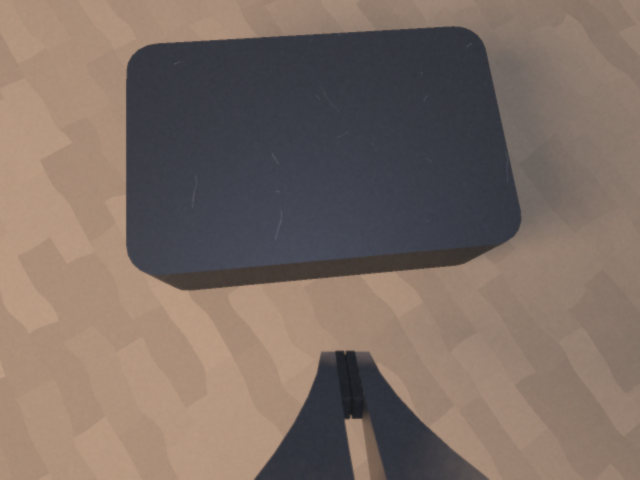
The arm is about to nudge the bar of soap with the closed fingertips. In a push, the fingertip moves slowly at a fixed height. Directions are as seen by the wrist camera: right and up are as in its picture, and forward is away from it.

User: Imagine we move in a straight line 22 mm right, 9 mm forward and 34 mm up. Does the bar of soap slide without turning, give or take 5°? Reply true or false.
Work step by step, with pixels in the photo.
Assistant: The push goes from (344, 359) to (431, 213).
In the photo, it goes mostly up.
The center of mass is at (317, 162). Projected to the push's height, it's at (318, 147).
The push's line passes right of the center of mass.
Pushing up, right of the center of mass, turns it counterclockwise.
Answer: false
